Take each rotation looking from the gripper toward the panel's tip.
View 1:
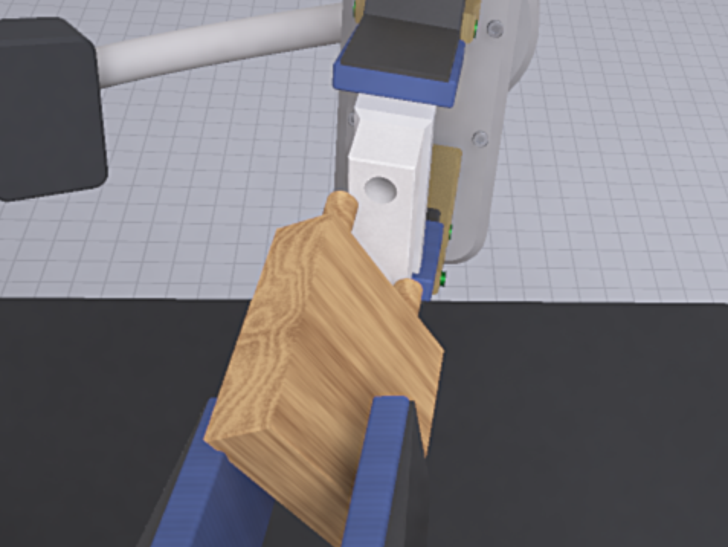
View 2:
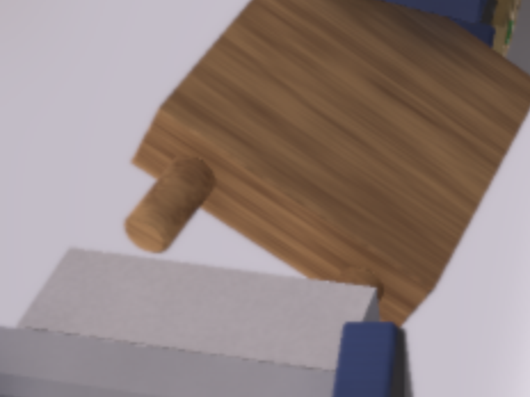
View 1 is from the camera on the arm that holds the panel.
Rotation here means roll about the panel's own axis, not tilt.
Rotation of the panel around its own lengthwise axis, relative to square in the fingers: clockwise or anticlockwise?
Anticlockwise
